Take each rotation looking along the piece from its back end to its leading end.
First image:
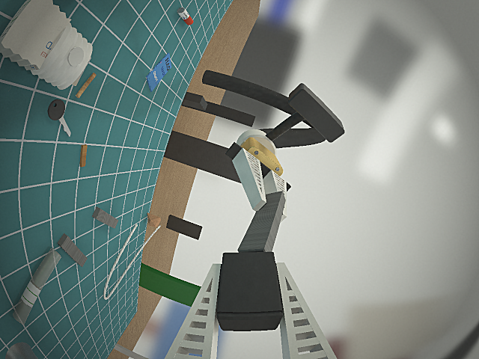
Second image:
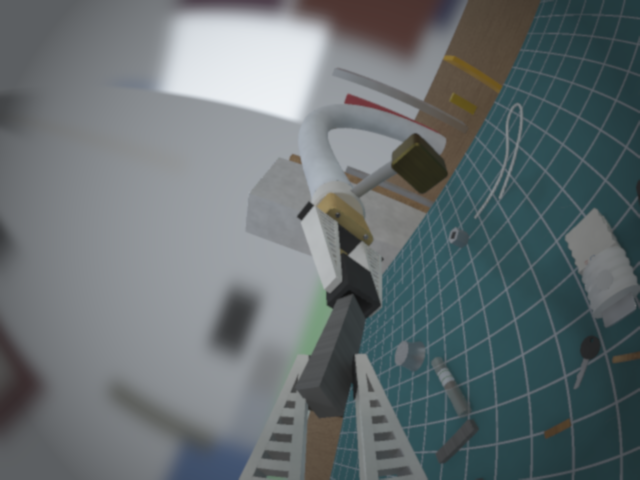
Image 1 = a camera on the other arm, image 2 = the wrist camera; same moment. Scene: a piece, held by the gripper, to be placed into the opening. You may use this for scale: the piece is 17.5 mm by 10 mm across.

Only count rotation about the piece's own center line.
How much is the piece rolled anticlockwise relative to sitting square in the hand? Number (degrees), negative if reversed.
27

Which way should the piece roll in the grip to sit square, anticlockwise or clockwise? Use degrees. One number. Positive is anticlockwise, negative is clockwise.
-27
